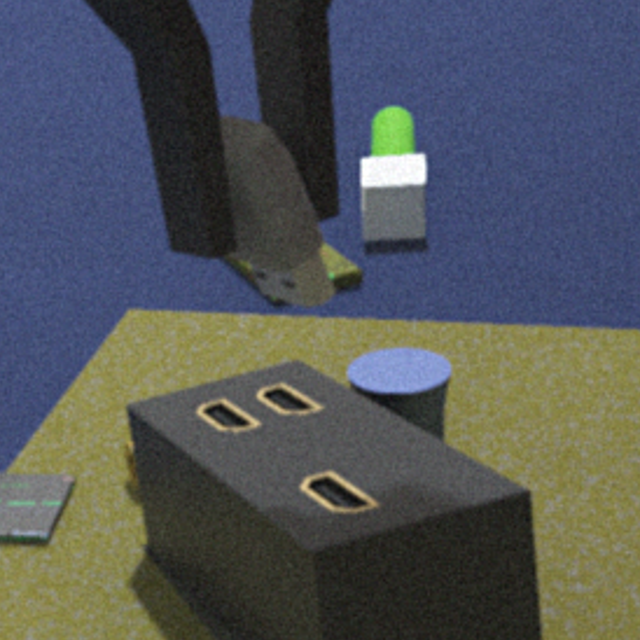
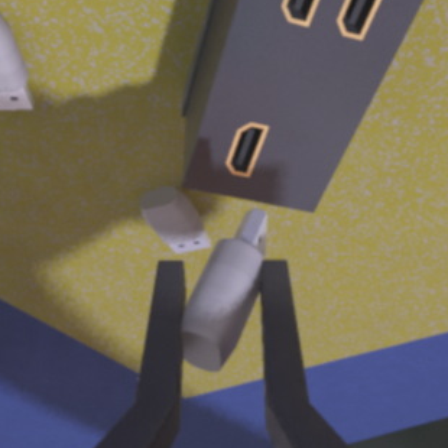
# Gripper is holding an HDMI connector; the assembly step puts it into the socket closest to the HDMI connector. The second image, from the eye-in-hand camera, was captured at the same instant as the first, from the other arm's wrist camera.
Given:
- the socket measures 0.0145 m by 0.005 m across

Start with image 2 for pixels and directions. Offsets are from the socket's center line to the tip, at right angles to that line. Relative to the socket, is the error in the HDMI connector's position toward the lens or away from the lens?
Toward the lens

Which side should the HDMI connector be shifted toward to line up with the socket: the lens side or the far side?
the far side

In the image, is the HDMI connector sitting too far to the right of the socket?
Yes

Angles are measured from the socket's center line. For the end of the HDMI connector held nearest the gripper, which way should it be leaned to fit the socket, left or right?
right

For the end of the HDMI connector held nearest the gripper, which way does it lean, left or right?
left

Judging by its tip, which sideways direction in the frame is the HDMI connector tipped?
Right

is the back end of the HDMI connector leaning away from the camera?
yes

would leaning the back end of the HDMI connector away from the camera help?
no

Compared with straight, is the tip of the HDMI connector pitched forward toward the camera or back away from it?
The tip is pitched forward toward the camera.

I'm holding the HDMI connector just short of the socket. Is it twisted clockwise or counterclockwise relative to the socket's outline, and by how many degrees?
Counterclockwise, 15 degrees.

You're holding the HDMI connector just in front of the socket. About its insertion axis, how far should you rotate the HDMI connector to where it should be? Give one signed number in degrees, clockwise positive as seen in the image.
+15°

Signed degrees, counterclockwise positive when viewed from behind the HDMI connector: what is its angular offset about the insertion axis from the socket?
+15
